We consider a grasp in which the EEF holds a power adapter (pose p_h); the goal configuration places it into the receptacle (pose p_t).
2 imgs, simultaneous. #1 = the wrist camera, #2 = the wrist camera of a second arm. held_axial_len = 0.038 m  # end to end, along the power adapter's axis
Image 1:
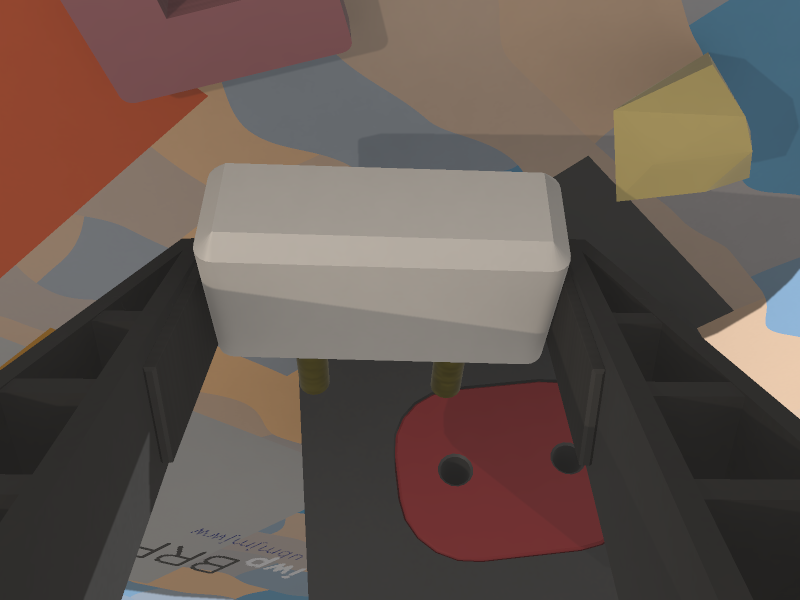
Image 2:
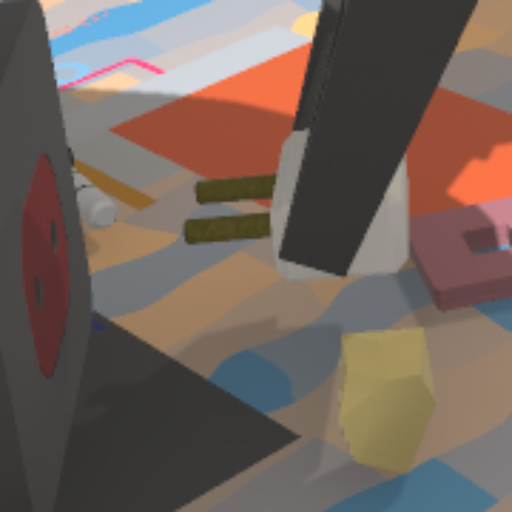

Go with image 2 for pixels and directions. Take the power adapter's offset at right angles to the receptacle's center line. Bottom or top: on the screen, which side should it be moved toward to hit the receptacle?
bottom

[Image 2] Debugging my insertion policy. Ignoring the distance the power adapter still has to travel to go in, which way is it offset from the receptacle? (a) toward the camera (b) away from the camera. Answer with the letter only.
b

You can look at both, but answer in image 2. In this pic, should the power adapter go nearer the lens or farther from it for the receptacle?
Nearer

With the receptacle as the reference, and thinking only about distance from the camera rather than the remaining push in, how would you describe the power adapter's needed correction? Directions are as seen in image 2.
Closer to the camera

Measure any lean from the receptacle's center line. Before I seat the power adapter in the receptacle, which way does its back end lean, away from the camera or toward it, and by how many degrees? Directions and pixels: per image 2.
Toward the camera, by 2 degrees.

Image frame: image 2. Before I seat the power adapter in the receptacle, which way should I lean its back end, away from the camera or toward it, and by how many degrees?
Away from the camera, by 2 degrees.

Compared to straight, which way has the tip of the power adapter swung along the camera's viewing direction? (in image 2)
Away from the camera
